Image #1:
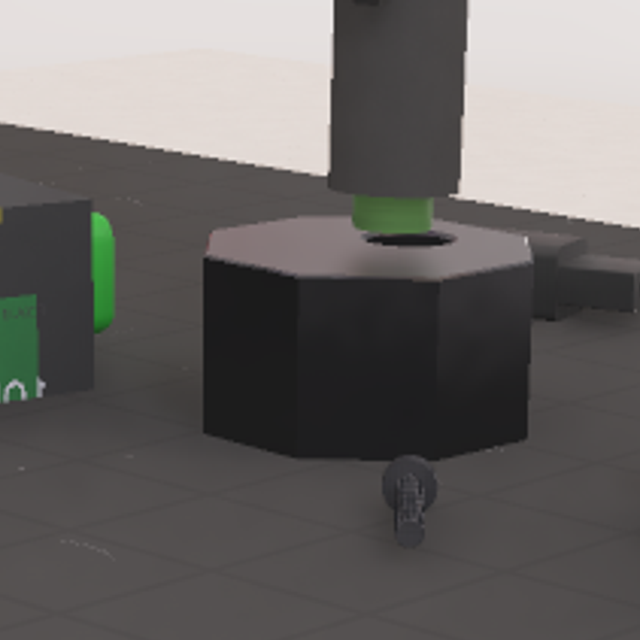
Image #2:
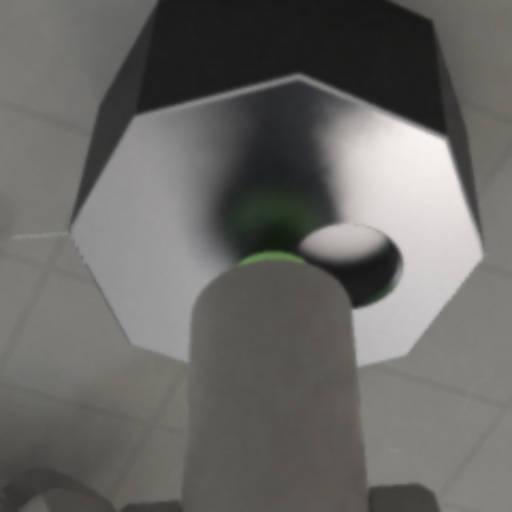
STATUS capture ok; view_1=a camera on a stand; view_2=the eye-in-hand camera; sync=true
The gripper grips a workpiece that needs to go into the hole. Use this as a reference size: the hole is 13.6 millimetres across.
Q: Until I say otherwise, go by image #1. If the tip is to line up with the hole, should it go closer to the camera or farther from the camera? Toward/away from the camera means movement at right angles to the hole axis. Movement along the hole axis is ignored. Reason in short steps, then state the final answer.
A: Image #1: tip at [392, 228], hole at [408, 238]
Image #2: tip at [271, 286], hole at [345, 267]
Let g be the gap along the axis, d the offset away from image #1's camera, and s the offset to the right in image #1
s ≈ -2.6 mm
In image #1 it looks 1.4 mm out along the axis: 0.98 g + 0.18 d = 1.4
In image #2 it looks -9.3 mm across the axis (right is positive): 0.97 d + 0.26 s = -9.3
Solving: g = 3.1 mm, d = -8.9 mm
Answer: Farther
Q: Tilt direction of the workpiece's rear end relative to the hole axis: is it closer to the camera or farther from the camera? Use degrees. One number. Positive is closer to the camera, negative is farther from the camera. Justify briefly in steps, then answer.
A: If it were straight, the workpiece would be seen about 80° from end-on
It's seen about 83° from end-on
Its rear end leans 83 - 80 = 3° farther from the camera, so its tip points closer to the camera
Answer: -3
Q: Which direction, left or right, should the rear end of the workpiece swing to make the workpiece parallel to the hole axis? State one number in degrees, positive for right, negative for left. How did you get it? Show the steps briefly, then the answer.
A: Tip at [392, 228]
30 mm back along its center line: [400, 19]
If it were straight, that would be at [397, 20]
The difference has a component of 3.5 px right
At about 6.88 px/mm, that's 3.5 / 6.88 = 0.5 mm
Its rear end leans asin(0.5 / 30) = 1° that way, so its tip points left
Answer: -1
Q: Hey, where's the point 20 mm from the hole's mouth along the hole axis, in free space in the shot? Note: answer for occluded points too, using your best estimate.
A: [412, 103]
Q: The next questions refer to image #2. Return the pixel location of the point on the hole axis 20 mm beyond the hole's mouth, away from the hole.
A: [348, 388]
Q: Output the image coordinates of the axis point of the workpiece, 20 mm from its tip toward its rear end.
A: [273, 411]
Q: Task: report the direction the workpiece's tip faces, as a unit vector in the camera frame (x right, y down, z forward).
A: [-0.13, -0.53, 0.84]
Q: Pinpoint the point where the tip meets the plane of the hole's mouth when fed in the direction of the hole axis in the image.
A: [272, 269]
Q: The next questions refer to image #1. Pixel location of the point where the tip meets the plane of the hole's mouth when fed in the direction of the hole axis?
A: [391, 248]
